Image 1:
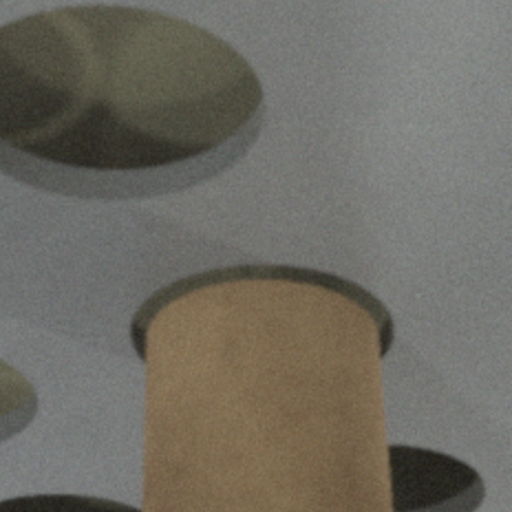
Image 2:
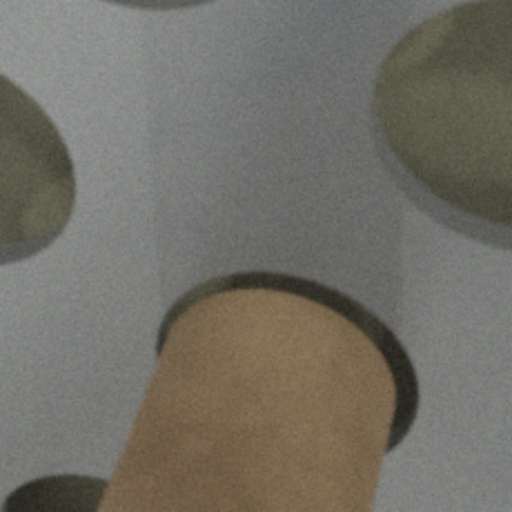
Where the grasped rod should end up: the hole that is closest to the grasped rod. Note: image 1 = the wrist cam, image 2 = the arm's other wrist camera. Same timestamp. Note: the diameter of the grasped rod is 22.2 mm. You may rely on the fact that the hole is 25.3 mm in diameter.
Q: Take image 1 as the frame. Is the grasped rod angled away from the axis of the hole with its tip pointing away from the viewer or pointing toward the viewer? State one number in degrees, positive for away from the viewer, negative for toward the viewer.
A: 0
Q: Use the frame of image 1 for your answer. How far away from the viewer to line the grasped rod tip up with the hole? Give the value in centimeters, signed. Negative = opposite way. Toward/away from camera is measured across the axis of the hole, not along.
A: -0.08
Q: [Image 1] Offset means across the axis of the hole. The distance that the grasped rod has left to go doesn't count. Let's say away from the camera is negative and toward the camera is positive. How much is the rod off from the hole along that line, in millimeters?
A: -0.8 mm
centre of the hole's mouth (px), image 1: (261, 335)
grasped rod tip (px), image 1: (262, 341)
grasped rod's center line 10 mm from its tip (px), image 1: (264, 438)
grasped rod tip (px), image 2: (277, 380)
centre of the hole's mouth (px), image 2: (284, 375)
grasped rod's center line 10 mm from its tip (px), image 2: (253, 460)
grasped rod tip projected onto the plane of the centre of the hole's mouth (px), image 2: (278, 378)
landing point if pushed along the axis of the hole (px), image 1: (262, 339)
